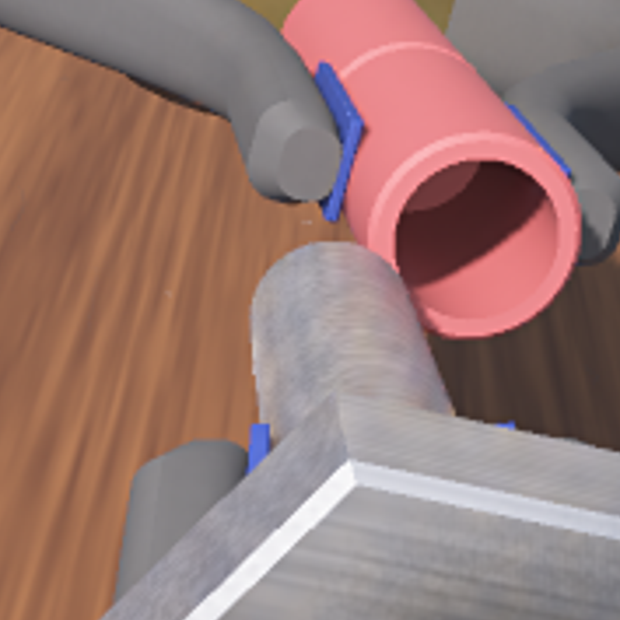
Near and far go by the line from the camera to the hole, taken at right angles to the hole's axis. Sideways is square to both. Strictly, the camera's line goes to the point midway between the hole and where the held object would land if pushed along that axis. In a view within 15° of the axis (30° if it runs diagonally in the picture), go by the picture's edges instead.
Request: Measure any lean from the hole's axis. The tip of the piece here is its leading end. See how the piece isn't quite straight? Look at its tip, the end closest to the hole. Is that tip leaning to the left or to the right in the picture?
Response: Right
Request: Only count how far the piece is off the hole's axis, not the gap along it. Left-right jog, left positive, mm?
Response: -9.4 mm
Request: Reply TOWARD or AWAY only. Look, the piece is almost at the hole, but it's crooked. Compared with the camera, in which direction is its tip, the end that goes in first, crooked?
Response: AWAY
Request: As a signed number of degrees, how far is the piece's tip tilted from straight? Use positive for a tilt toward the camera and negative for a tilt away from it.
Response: -4.2°
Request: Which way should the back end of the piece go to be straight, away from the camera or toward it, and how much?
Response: Away from the camera, 4.2 degrees.
